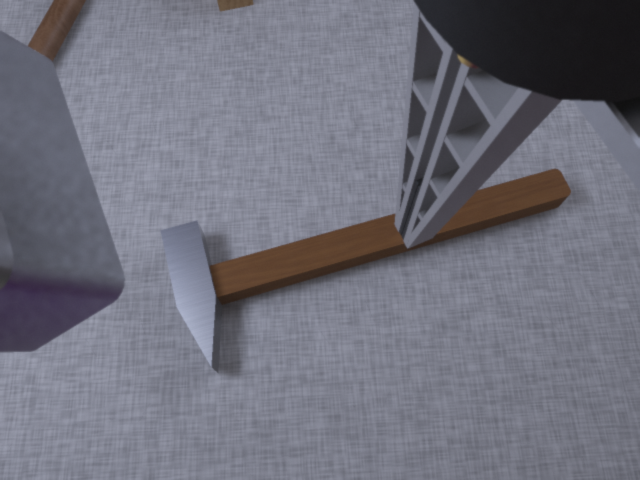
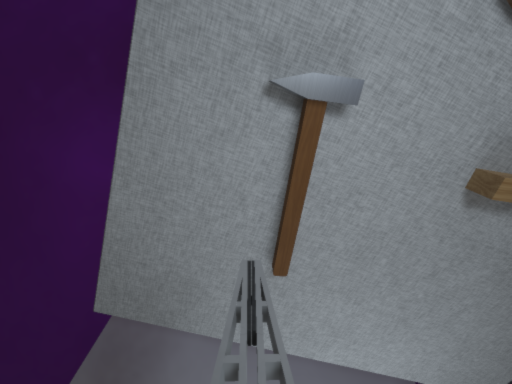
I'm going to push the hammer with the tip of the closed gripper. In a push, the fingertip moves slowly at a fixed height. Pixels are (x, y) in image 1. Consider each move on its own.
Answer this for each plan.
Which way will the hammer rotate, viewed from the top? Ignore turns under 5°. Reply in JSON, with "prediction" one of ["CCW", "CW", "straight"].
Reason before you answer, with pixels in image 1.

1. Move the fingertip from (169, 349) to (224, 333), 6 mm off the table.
Center of mass: (225, 277)
Looking along the push, its line passes 35 mm right of the center of mass.
Pushing on the right turns it counterclockwise.
Answer: {"prediction": "CCW"}

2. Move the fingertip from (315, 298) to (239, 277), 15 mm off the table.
Center of mass: (225, 277)
Looking along the push, its line passes 2 mm right of the center of mass.
The fingertip meets that side 57° from head-on, so it slides along it, and the force ends up right of the center of mass.
That turns it counterclockwise.
Answer: {"prediction": "CCW"}

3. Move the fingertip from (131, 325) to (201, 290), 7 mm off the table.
Center of mass: (225, 277)
Looking along the push, its line passes 1 mm left of the center of mass.
That leaves almost no lever to turn it.
Answer: {"prediction": "straight"}

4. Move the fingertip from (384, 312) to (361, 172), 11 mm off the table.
Center of mass: (225, 277)
Looking along the push, its line passes 103 mm right of the center of mass.
Pushing on the right turns it counterclockwise.
Answer: {"prediction": "CCW"}

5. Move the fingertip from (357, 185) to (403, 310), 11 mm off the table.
Center of mass: (225, 277)
Looking along the push, its line passes 107 mm left of the center of mass.
Pushing on the left turns it clockwise.
Answer: {"prediction": "CW"}

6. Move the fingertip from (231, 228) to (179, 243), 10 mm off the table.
Center of mass: (225, 277)
Looking along the push, its line passes 35 mm right of the center of mass.
Pushing on the right turns it counterclockwise.
Answer: {"prediction": "CCW"}

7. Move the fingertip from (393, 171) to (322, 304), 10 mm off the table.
Center of mass: (225, 277)
Looking along the push, its line passes 67 mm left of the center of mass.
Pushing on the left turns it clockwise.
Answer: {"prediction": "CW"}

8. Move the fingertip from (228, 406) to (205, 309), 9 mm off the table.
Center of mass: (225, 277)
Looking along the push, its line passes 18 mm left of the center of mass.
Pushing on the left turns it clockwise.
Answer: {"prediction": "CW"}
